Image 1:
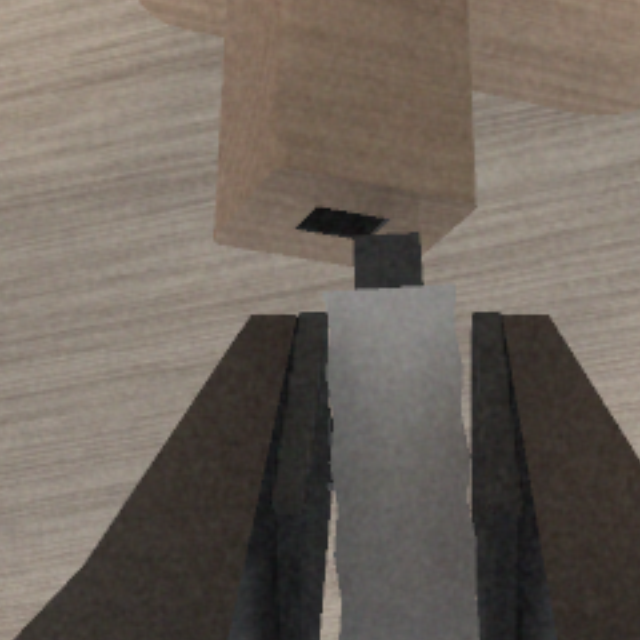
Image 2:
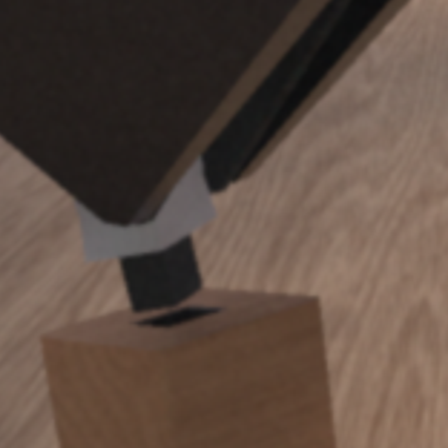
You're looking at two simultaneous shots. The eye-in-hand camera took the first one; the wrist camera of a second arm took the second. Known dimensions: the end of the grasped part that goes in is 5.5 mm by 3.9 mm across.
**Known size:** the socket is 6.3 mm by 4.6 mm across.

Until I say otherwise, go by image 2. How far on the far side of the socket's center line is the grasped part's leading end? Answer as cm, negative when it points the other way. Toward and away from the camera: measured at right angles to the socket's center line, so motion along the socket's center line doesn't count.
-0.38
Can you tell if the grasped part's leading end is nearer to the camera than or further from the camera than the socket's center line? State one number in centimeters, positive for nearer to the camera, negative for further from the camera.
0.38
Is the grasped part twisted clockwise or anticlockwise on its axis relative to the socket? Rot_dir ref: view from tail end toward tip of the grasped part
Anticlockwise
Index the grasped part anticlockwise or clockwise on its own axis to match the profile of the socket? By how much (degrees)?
25 degrees clockwise
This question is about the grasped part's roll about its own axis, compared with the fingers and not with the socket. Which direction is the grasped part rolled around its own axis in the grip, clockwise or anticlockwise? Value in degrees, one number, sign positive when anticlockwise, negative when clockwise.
0
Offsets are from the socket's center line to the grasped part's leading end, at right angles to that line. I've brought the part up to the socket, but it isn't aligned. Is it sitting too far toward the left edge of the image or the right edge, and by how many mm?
The left edge, 0.6 mm
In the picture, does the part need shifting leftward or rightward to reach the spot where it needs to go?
It needs shifting rightward.
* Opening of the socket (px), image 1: [342, 224]
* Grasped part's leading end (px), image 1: [386, 241]
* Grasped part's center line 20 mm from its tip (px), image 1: [401, 488]
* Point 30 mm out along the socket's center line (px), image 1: [339, 595]
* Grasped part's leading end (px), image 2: [168, 301]
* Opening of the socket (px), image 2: [178, 316]
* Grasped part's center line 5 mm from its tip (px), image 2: [153, 239]
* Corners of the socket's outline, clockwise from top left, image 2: [131, 323], [189, 305], [225, 309], [167, 327]
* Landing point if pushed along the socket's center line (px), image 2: [172, 327]
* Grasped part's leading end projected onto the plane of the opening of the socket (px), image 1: [386, 217]
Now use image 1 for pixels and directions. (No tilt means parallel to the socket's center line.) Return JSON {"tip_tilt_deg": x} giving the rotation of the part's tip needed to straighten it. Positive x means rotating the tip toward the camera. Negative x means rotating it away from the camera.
{"tip_tilt_deg": -5}
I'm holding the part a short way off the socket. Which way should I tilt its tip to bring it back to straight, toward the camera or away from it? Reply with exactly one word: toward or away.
away
